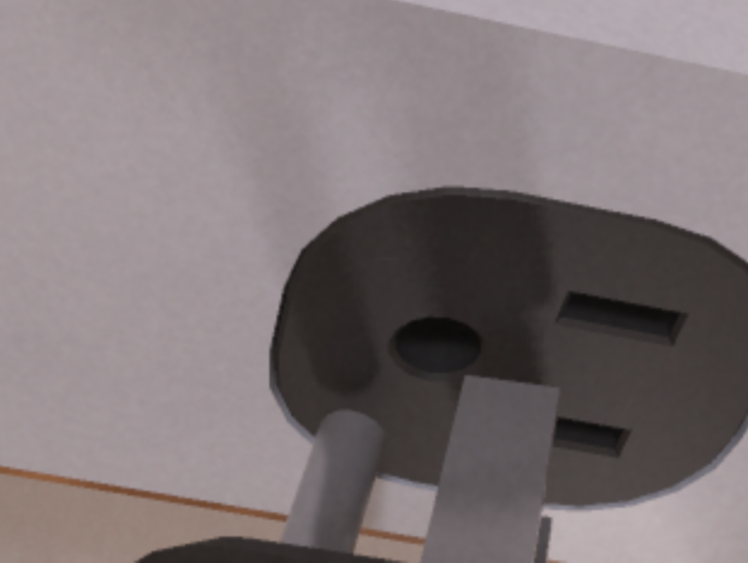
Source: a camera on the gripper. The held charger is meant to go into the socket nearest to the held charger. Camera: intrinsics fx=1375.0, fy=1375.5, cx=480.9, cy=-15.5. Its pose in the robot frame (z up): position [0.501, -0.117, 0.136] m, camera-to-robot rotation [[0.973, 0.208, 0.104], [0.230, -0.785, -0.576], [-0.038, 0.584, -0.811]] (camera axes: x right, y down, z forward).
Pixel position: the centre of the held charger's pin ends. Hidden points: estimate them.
[437, 441]
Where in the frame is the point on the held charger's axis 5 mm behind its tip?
[422, 500]
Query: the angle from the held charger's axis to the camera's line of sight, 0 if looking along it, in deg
50
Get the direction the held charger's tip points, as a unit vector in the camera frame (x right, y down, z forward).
[0.17, -0.49, 0.85]
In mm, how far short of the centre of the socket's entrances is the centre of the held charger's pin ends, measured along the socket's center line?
2.4 mm
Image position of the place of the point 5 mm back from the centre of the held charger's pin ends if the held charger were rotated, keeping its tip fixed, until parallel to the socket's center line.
[432, 506]
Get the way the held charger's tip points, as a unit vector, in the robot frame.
[0.15, -0.07, -0.99]
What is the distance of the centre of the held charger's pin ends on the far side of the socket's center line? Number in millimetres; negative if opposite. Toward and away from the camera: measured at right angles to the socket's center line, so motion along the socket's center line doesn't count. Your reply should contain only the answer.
5.5
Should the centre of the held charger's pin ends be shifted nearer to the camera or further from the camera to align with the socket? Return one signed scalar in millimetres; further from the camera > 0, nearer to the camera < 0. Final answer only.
-5.5
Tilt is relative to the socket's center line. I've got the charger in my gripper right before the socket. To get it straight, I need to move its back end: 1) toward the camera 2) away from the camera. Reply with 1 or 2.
2
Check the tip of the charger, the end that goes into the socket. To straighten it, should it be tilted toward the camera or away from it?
Toward the camera
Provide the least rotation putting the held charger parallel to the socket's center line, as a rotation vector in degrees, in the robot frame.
[4, 9, 0]
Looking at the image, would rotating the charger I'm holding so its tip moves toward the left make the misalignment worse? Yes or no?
No
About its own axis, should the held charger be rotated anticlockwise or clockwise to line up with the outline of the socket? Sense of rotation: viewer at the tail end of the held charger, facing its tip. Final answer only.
Clockwise
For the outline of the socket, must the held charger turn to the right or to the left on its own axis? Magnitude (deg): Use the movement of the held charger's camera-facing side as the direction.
13 deg right
